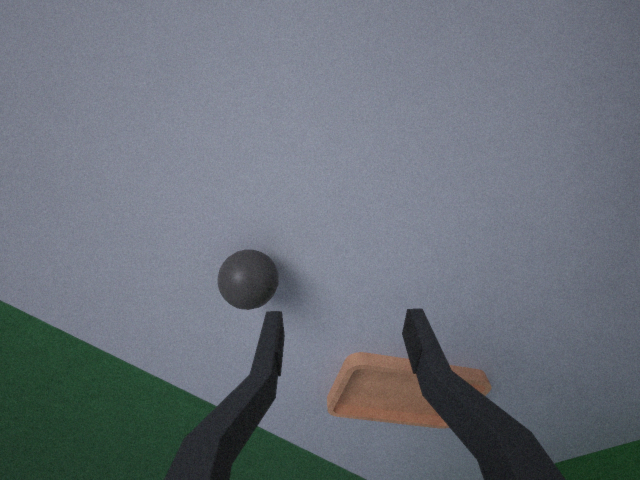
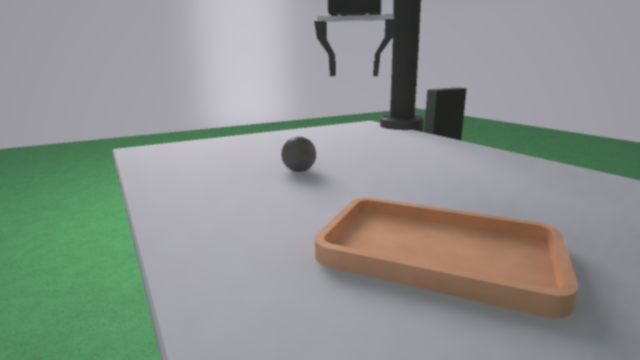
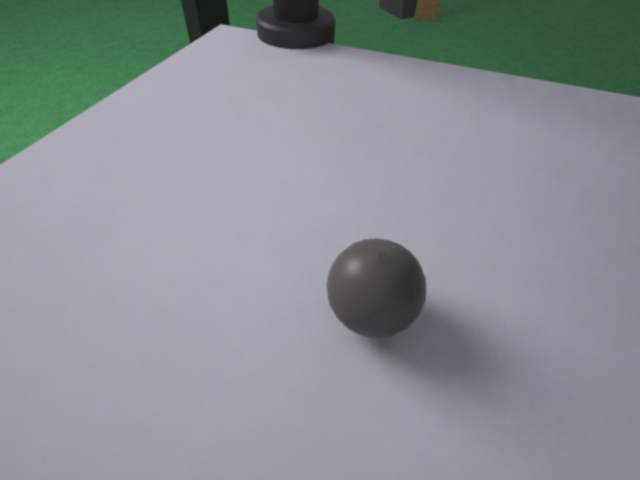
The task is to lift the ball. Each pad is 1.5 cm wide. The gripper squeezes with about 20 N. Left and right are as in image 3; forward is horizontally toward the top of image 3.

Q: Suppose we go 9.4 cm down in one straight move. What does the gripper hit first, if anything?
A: Nothing
